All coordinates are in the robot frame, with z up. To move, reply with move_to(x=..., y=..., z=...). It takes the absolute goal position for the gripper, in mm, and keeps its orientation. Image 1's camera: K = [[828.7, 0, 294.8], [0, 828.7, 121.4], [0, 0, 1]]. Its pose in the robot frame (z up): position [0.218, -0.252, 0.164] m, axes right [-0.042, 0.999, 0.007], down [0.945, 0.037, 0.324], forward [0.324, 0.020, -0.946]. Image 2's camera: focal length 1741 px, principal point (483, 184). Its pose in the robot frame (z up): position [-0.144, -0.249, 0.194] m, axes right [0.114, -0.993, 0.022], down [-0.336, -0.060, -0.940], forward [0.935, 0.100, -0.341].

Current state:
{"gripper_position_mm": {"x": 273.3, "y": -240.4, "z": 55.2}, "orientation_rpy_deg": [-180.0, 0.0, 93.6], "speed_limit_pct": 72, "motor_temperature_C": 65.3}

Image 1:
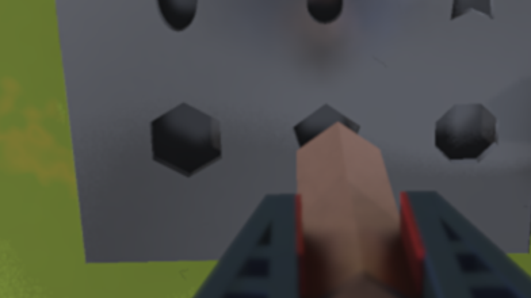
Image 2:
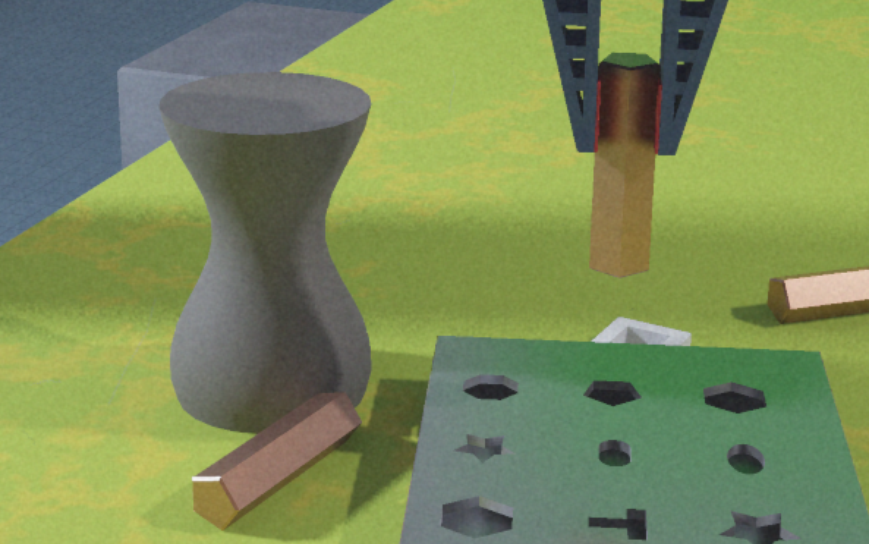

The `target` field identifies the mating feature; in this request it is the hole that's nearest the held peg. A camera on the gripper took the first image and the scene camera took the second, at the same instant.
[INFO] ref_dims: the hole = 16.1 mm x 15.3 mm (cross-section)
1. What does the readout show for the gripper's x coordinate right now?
273.3
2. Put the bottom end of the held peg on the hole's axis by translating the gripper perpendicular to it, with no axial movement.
move_to(x=283.5, y=-240.2, z=55.2)
